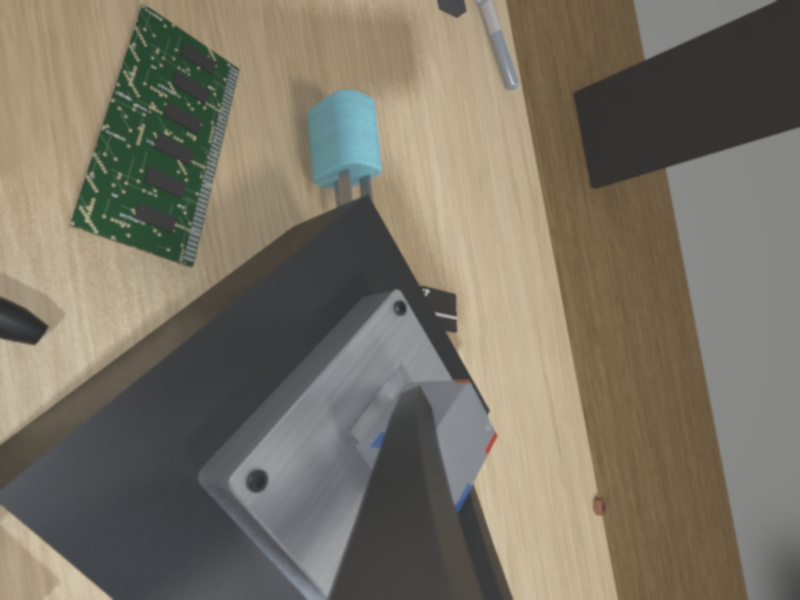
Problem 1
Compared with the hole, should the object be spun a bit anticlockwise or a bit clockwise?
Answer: anticlockwise
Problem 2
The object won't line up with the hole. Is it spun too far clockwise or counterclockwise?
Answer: It's spun 3° too far clockwise.
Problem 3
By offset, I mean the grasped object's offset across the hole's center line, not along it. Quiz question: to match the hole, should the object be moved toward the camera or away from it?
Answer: Away from it
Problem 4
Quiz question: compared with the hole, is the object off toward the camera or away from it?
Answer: Toward it
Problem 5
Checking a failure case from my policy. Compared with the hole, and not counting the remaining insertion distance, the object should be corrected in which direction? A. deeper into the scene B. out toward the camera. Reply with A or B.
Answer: A
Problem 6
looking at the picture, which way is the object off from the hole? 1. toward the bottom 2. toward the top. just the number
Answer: 1
